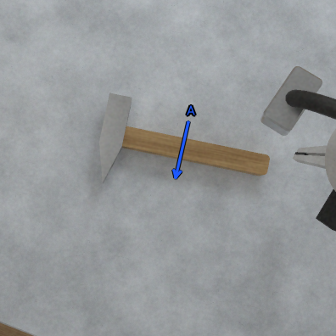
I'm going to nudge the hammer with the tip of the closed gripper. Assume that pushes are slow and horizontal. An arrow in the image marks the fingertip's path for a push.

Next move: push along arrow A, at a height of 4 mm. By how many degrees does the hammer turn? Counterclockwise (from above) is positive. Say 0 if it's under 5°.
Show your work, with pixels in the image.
The push goes from (188, 122) to (175, 177).
In the image, it goes mostly down.
The center of mass is at (121, 133).
The push's line passes right of the center of mass.
Pushing down, right of the center of mass, turns it clockwise.
Answer: -33
